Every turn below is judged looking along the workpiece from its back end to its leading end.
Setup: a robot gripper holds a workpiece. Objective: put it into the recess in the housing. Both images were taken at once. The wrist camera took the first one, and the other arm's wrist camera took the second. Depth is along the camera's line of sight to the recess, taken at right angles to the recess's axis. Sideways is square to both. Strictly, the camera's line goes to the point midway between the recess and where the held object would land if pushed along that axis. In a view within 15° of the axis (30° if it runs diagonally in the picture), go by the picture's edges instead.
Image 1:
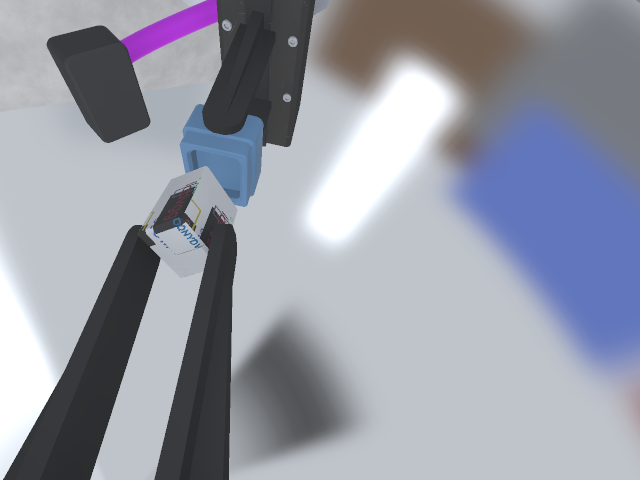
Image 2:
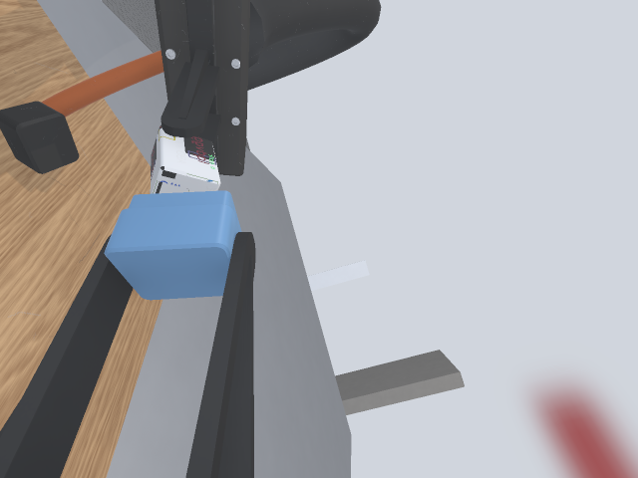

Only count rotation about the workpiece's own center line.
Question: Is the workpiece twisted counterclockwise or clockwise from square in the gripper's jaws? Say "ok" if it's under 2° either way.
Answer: counterclockwise
